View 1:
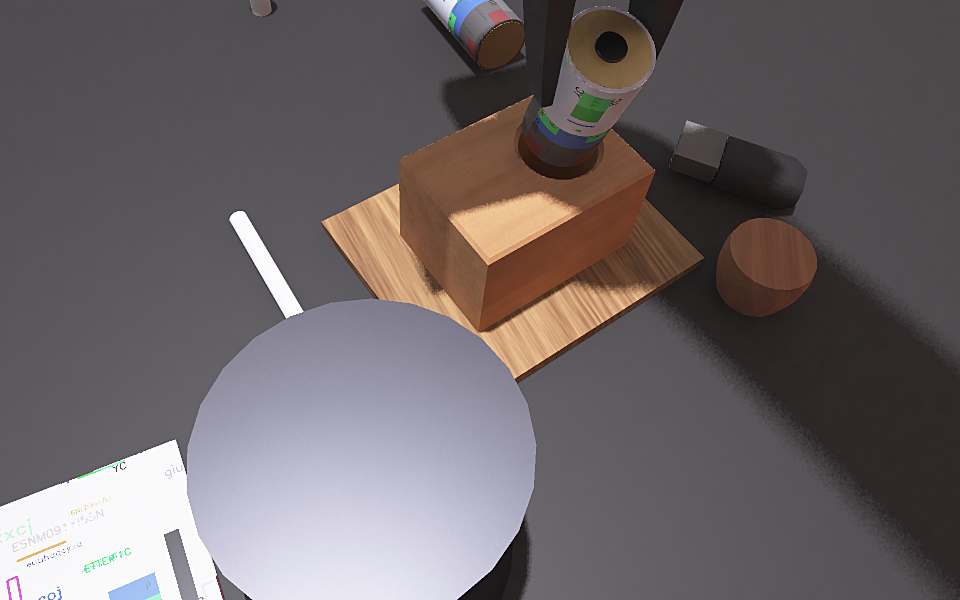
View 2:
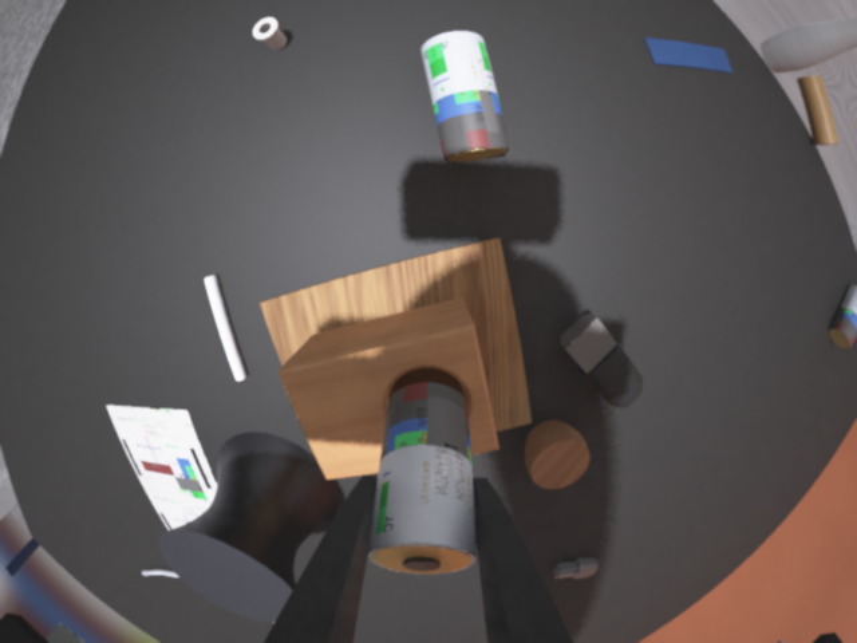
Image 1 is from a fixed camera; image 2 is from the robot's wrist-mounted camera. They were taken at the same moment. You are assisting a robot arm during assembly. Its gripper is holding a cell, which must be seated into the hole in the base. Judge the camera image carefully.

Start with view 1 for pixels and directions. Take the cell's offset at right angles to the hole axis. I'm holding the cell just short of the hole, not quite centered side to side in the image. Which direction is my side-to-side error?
Leftward.
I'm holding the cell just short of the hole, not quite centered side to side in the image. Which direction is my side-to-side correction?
Rightward.
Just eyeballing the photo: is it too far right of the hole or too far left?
It's too far left.
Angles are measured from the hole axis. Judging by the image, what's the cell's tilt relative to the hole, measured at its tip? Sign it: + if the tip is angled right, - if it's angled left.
-9°
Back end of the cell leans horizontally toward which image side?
Right
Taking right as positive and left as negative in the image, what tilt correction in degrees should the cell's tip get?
9°
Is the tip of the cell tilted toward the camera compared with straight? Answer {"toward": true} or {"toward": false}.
{"toward": false}
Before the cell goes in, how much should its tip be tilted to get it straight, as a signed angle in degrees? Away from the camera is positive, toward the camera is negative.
-16°
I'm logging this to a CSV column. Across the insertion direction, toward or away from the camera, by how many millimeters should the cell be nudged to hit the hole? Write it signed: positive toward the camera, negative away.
1
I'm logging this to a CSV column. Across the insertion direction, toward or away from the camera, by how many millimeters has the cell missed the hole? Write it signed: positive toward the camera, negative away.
-1
